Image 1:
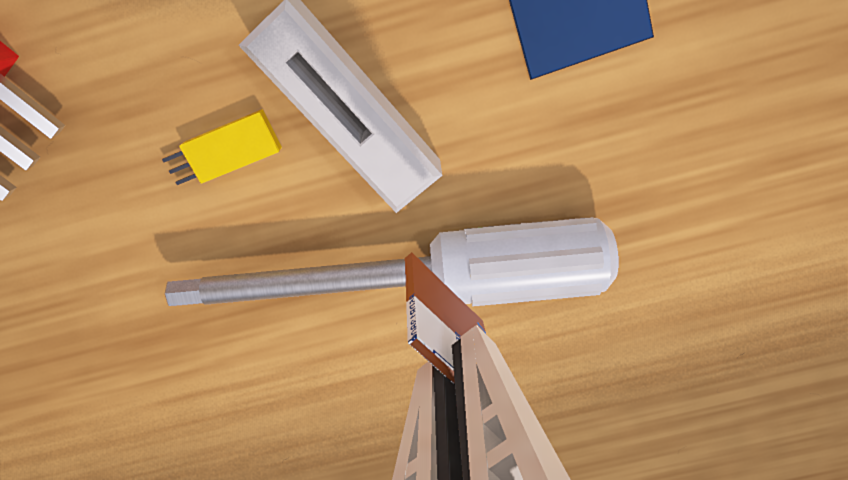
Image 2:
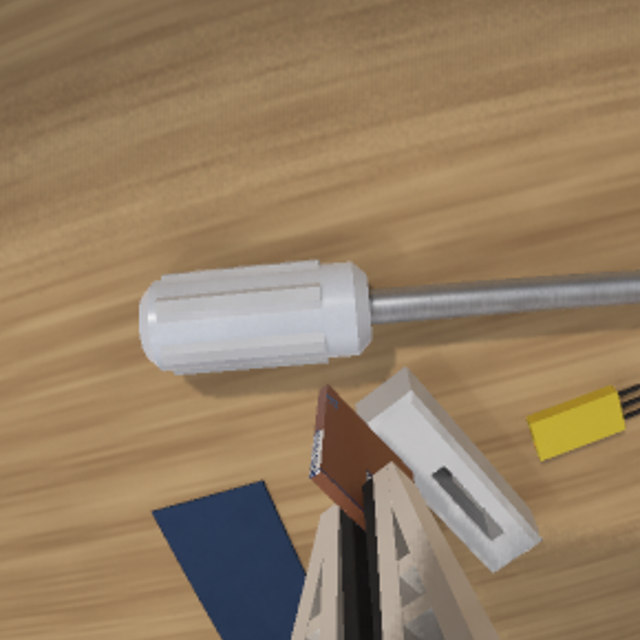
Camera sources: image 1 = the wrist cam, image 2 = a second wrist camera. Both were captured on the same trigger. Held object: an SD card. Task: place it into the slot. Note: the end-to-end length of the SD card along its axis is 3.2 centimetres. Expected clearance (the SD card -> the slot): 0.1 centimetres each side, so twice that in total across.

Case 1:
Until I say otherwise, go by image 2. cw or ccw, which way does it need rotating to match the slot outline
cw
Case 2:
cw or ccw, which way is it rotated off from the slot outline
ccw
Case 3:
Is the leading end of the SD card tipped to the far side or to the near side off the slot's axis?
far side
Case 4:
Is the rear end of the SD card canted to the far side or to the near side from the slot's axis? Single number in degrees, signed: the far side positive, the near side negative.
-2
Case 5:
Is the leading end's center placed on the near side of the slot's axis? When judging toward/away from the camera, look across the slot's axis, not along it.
yes
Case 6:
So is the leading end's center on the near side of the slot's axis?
yes
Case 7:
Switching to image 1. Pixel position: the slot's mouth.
x=329, y=99
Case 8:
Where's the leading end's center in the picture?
x=444, y=289
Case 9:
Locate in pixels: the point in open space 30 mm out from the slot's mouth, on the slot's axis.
x=311, y=129
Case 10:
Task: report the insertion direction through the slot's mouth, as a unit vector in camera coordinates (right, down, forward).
[-0.02, -0.41, 0.91]
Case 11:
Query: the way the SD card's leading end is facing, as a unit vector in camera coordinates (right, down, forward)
[-0.05, -0.43, 0.90]
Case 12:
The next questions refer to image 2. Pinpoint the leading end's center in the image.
x=367, y=431
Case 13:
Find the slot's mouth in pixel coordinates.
x=469, y=505
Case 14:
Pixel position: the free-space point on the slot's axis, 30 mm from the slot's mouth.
x=490, y=583
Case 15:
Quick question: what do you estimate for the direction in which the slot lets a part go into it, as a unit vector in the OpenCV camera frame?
[0.01, -0.38, 0.93]
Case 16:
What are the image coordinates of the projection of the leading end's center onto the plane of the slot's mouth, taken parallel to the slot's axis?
x=361, y=368
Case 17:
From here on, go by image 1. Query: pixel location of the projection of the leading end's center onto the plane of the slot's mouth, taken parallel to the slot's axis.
x=439, y=235
